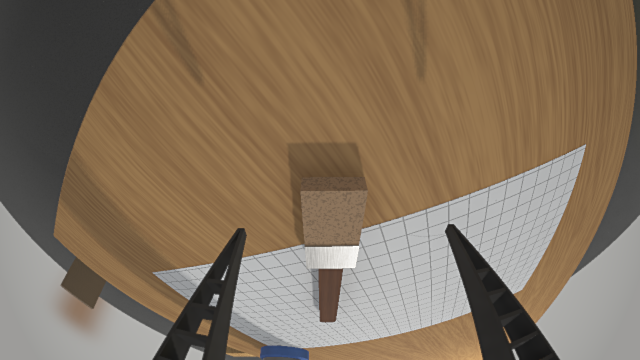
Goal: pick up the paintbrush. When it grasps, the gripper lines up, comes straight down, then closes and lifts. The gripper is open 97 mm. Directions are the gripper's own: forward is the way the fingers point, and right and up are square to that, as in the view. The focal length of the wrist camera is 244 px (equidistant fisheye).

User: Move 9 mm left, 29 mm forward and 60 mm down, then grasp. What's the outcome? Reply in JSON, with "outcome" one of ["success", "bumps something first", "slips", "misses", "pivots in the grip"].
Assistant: {"outcome": "success"}

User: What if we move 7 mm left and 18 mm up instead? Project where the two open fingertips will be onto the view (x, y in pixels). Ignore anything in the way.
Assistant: (220, 202) and (445, 200)
